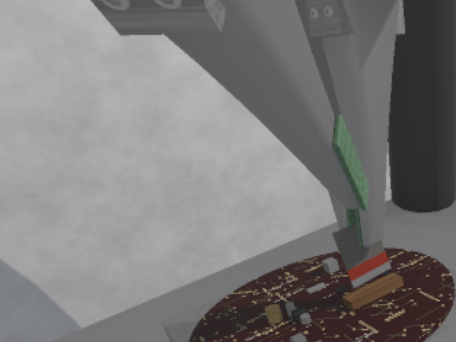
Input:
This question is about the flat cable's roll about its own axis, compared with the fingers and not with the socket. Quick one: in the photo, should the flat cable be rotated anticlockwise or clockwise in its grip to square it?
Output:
It should be rotated anticlockwise in its grip.

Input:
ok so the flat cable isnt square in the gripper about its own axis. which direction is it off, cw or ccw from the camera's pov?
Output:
cw

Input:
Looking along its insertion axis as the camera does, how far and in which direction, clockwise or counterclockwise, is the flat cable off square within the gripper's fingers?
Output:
It's 17° clockwise off square in the fingers.

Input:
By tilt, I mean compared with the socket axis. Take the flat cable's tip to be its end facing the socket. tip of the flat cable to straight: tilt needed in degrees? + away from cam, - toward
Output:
+6°

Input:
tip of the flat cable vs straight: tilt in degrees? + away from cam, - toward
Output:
-6°

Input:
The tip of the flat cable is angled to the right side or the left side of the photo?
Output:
It is angled to the right side.
